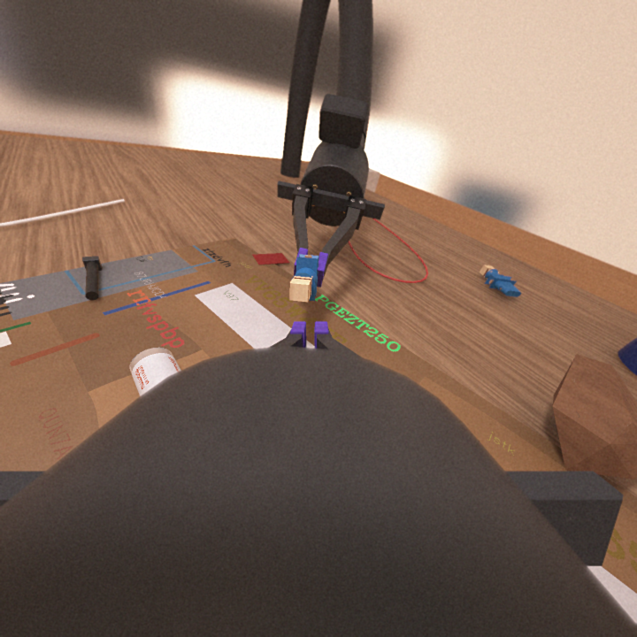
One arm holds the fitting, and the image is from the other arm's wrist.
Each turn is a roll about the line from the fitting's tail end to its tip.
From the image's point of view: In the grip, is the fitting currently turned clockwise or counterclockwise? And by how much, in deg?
Counterclockwise, 7 degrees

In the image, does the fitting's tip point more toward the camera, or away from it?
Toward

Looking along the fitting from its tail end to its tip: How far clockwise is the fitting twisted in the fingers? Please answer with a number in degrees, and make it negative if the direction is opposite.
7
